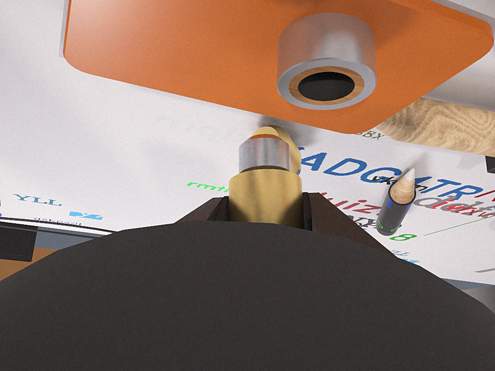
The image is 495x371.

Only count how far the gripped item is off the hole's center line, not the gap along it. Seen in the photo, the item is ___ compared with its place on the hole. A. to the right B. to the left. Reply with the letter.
B
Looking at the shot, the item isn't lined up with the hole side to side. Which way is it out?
Left
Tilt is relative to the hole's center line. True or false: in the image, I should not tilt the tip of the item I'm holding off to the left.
True
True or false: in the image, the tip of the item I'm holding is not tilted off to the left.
False
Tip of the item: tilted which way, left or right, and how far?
3° to the left
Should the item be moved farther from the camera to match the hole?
No
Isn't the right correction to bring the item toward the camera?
Yes
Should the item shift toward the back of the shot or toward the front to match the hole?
Toward the front
